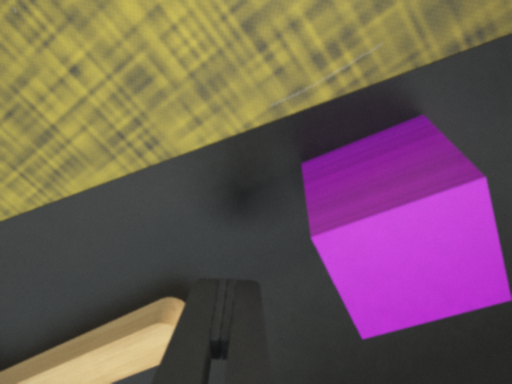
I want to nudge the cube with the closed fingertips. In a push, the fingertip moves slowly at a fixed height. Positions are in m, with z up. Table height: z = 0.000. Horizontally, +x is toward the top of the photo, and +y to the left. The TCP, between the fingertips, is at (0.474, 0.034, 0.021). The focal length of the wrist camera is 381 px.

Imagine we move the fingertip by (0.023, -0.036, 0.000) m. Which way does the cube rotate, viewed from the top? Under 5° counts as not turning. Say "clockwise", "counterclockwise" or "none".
clockwise
